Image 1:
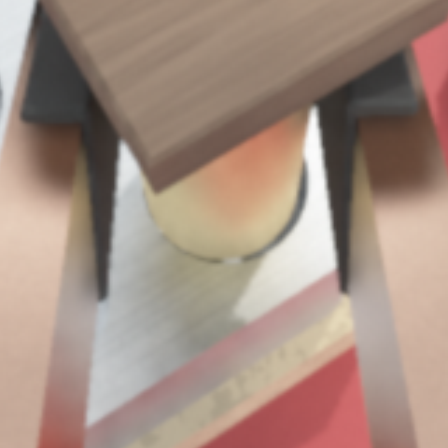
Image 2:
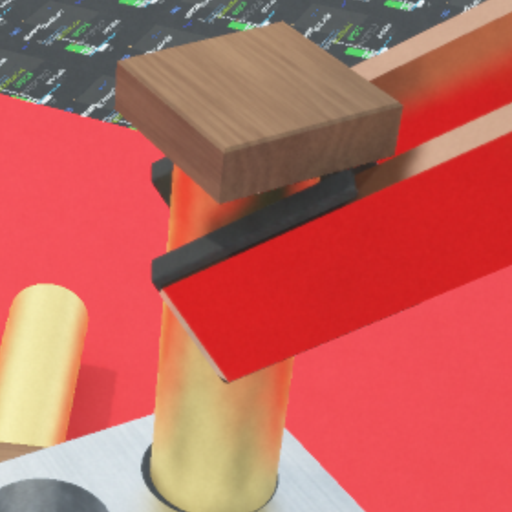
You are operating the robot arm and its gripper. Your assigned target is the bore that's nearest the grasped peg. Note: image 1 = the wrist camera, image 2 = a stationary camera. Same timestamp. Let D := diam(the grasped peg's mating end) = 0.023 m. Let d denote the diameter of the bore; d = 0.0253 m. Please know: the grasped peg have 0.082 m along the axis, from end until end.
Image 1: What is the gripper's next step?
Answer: It's lined up and straight, so push it straight in.
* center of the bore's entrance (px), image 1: [226, 178]
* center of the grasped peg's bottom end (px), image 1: [220, 182]
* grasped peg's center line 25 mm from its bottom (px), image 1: [219, 130]
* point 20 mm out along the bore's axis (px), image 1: [225, 138]
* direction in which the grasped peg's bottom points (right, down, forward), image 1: [0.01, 0.46, 0.89]
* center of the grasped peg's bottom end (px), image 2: [212, 473]
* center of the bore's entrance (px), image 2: [209, 471]
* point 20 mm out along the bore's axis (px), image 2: [218, 388]
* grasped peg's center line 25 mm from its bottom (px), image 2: [224, 369]
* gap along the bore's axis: 0.2 mm
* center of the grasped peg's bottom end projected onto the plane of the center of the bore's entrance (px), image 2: [212, 474]
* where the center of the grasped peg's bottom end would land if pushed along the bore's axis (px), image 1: [220, 182]

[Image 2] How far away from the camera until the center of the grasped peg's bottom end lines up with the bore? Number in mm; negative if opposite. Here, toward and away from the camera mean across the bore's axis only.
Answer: 0.7
